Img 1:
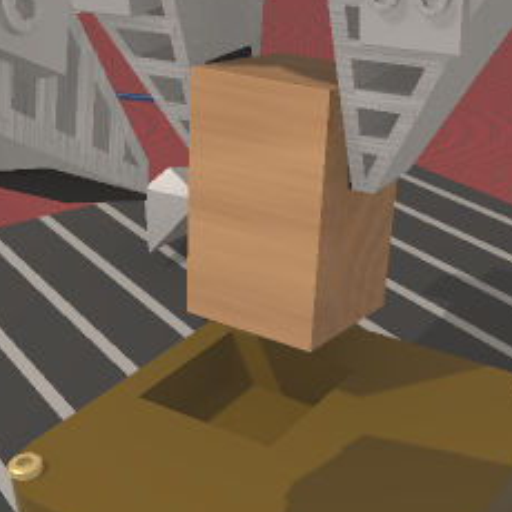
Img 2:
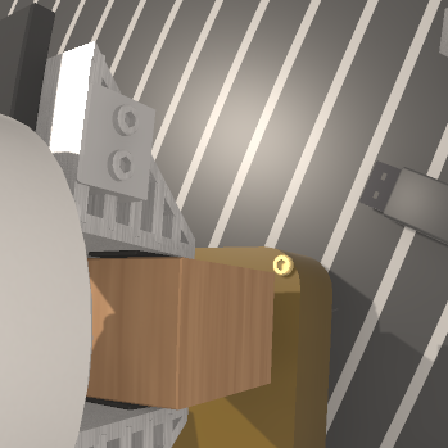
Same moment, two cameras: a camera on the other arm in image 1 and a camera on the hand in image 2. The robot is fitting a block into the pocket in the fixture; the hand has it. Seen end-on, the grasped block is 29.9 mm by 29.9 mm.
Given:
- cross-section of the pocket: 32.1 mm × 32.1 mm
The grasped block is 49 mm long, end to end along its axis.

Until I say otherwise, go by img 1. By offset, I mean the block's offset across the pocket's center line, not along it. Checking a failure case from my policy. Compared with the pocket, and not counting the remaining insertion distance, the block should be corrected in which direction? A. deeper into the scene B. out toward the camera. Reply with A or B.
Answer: B
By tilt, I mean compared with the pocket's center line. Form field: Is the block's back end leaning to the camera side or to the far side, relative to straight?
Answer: The back end leans 5° to the far side.
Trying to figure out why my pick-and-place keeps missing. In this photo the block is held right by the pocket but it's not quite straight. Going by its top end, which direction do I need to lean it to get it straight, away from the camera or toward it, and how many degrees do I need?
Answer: Toward the camera, 5°
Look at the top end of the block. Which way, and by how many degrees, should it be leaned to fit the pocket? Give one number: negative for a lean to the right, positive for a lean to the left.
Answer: +4°
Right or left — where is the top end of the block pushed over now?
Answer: It is pushed over to the right.
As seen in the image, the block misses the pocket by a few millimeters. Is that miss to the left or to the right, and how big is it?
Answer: To the right, 8.5 mm
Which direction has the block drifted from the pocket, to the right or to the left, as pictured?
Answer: It has drifted to the right.
